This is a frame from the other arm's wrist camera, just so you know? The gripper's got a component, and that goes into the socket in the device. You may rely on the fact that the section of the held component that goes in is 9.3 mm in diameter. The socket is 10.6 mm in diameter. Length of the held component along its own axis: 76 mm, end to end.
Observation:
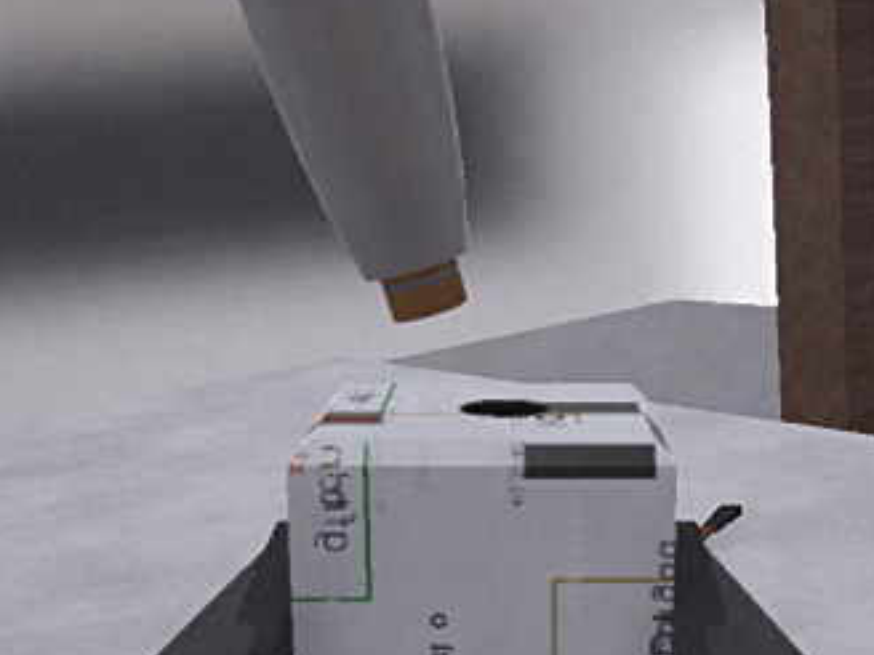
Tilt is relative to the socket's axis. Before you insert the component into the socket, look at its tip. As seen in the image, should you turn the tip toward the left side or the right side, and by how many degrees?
The left side, 16 degrees

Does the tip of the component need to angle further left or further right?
Further left

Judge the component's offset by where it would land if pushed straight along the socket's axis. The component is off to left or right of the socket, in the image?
Left

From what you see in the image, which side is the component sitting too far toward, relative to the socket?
The left

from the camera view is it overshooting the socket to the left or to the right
to the left
